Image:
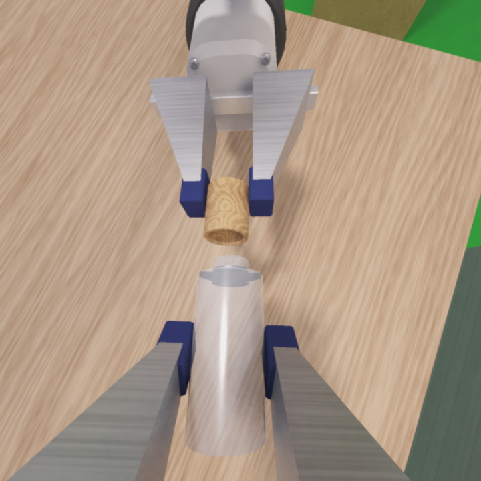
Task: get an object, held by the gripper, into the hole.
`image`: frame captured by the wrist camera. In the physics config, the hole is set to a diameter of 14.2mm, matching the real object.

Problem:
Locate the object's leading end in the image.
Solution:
(230, 260)

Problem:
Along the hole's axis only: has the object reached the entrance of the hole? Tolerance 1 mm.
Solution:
No

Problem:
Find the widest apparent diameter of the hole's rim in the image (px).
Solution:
34

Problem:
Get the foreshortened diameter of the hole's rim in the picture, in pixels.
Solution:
13

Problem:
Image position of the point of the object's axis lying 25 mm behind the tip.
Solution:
(228, 328)

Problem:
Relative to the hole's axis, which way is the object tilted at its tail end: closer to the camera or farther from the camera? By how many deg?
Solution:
0 degrees

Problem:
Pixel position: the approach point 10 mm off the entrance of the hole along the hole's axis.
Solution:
(224, 261)

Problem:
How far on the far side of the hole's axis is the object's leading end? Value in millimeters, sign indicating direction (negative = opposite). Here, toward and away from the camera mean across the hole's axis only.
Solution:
-1.1

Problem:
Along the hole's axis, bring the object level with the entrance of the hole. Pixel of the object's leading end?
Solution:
(232, 237)
